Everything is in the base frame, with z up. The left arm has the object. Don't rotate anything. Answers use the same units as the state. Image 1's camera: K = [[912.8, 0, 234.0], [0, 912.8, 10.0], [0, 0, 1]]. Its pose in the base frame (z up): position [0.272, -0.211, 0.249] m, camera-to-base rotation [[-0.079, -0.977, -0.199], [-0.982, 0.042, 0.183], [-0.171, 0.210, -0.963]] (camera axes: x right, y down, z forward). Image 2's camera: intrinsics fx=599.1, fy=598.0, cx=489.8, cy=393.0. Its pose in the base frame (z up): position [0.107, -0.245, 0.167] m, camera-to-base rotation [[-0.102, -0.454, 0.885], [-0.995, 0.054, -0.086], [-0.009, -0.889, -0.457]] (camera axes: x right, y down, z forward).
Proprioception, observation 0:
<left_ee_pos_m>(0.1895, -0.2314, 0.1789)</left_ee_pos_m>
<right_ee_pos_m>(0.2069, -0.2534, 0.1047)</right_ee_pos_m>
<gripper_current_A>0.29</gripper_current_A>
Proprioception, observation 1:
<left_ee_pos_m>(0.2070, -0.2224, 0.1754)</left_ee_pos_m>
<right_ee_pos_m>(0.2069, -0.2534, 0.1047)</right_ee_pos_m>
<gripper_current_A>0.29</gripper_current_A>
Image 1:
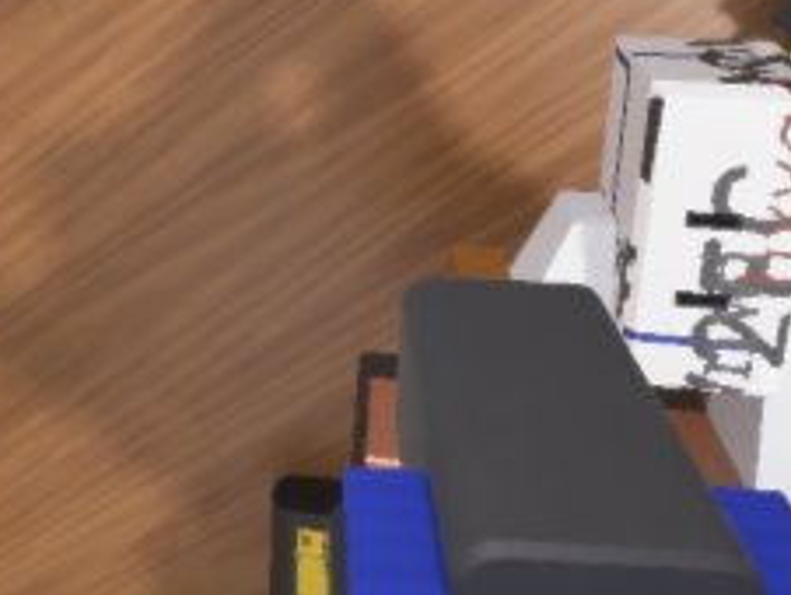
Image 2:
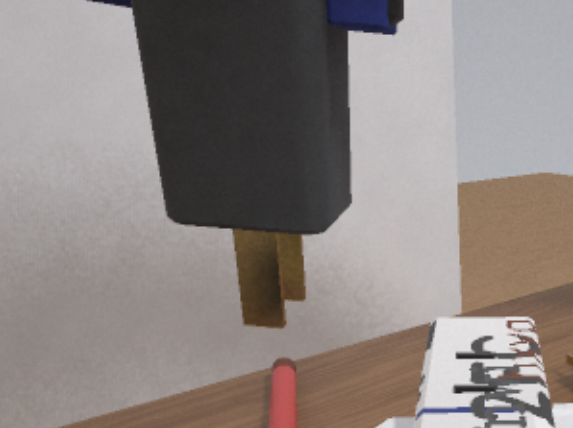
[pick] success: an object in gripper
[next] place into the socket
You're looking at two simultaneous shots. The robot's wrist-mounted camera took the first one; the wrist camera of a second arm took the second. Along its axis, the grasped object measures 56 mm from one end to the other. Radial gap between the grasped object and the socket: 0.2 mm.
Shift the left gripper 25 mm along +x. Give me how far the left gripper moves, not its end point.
(0.0250, 0.0000, 0.0000)
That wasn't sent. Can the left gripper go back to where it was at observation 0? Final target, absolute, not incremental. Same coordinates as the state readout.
(0.1895, -0.2314, 0.1789)
